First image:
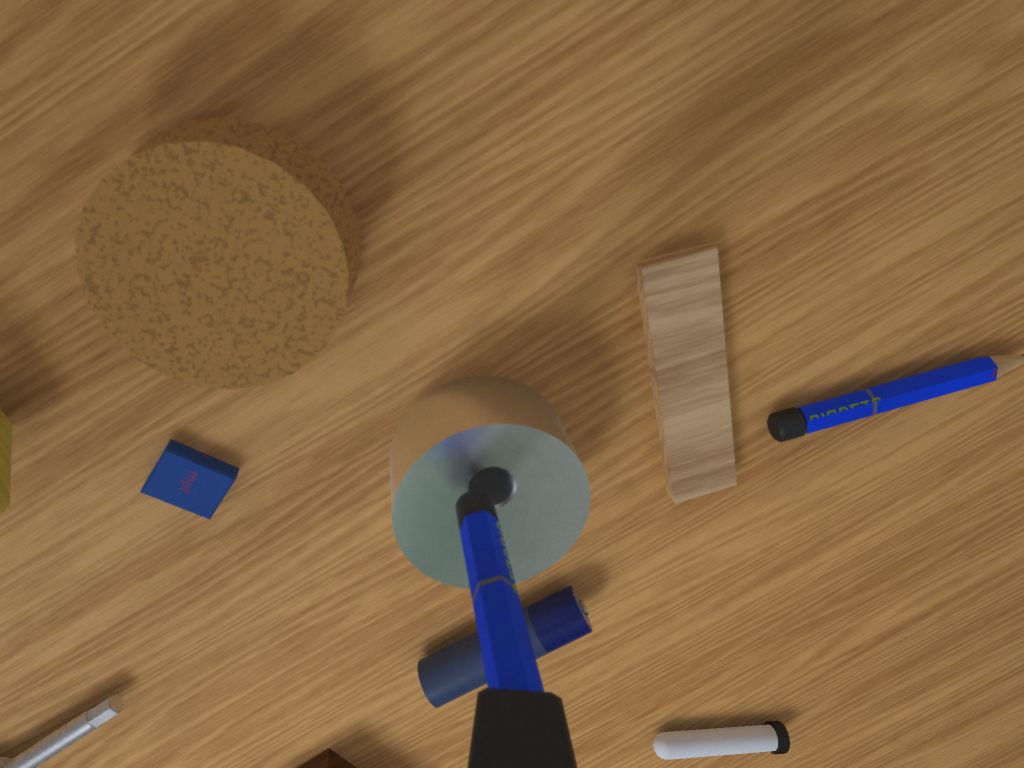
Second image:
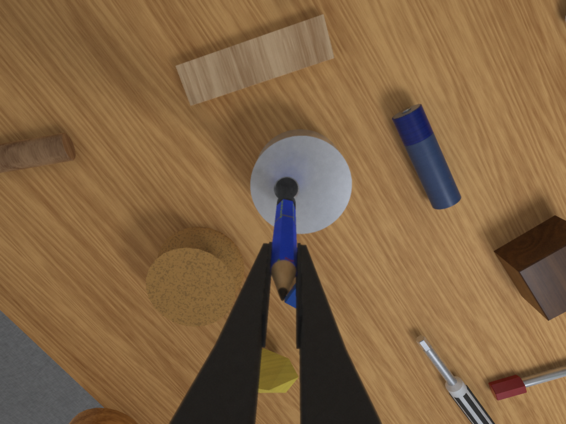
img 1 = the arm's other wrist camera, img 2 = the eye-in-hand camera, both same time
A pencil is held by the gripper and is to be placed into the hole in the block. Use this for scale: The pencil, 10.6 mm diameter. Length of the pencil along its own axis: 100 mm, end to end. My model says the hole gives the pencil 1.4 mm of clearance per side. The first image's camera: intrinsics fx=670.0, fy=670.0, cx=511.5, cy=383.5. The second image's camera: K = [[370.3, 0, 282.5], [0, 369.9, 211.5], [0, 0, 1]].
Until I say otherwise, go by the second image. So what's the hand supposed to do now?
Move the pencil 6 mm closer to the camera. Then guide it straight in.
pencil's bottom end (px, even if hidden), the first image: (474, 503)
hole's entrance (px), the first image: (491, 488)
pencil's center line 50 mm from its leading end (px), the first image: (505, 644)
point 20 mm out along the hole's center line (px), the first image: (503, 532)
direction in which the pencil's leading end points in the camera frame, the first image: [-0.18, -0.44, 0.88]
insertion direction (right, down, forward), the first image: [-0.18, -0.44, 0.88]
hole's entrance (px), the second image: (286, 189)
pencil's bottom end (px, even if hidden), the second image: (286, 202)
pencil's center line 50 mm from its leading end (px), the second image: (284, 236)
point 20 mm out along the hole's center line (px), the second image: (286, 199)
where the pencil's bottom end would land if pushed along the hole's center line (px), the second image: (286, 198)
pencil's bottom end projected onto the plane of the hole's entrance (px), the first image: (470, 489)
